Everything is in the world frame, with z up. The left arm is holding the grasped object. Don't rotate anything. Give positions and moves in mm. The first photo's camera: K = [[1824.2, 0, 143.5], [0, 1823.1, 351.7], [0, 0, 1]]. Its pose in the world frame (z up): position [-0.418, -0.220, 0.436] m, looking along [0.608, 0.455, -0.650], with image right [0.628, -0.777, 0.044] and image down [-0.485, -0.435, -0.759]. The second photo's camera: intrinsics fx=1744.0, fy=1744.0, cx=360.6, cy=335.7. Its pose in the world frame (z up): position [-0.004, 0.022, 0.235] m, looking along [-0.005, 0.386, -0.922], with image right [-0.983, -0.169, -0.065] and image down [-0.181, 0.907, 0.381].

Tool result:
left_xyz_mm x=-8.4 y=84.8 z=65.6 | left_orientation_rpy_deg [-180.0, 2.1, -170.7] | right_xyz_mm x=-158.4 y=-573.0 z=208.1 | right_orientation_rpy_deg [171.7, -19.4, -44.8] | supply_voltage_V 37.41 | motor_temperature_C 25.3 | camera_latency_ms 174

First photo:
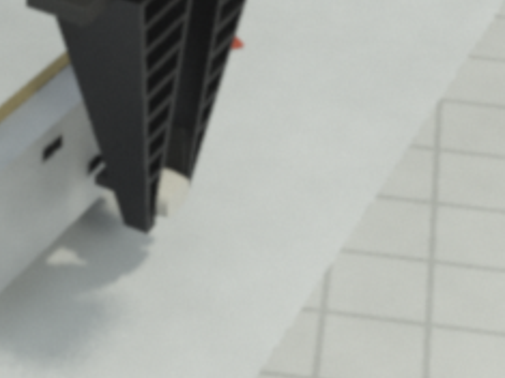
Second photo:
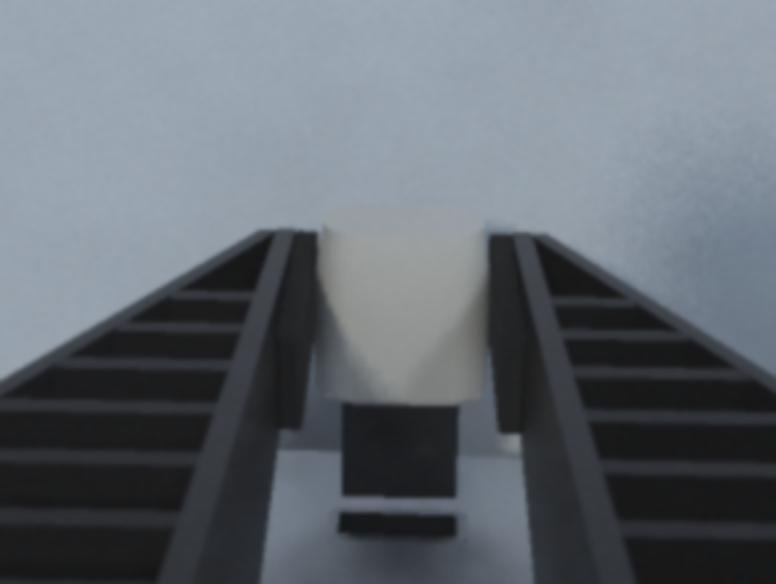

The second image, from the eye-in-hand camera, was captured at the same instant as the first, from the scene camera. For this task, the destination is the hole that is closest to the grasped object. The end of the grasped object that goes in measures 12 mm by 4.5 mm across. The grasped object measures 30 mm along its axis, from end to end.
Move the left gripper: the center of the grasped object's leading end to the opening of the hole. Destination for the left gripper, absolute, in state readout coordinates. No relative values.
x=-8.8 y=87.1 z=69.0
